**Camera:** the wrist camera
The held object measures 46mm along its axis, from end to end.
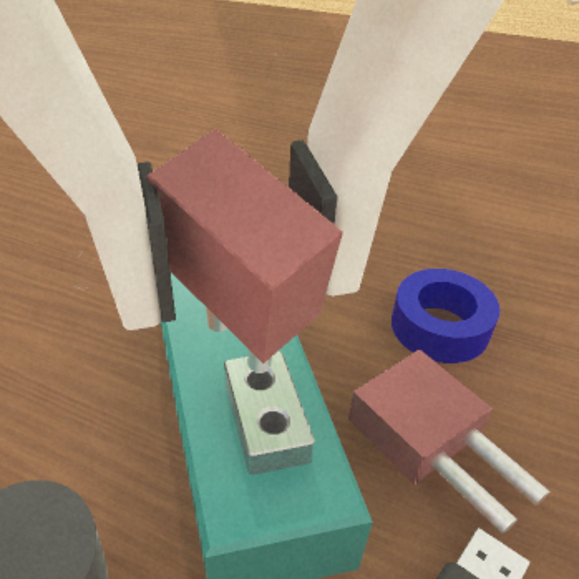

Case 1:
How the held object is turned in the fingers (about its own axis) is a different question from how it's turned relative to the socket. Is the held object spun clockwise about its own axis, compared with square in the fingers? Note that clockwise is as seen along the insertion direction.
no
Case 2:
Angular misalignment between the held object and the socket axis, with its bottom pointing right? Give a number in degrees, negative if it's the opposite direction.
-2
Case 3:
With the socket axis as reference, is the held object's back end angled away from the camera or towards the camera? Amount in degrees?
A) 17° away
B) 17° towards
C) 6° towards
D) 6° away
B
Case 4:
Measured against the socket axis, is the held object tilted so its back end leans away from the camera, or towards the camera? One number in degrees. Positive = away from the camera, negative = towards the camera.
-17
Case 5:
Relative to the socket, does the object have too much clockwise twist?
No.
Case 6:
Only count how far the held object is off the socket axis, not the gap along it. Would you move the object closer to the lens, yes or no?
No
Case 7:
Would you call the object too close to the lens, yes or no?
Yes
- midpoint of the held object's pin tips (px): (238, 341)
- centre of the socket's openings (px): (266, 398)
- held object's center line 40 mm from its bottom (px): (240, 227)
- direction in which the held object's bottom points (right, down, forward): [0.03, 0.49, 0.87]
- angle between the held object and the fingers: 17°
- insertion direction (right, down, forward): [0.05, 0.73, 0.69]
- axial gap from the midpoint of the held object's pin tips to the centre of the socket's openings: 21 mm
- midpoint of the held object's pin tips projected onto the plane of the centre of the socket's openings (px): (240, 403)
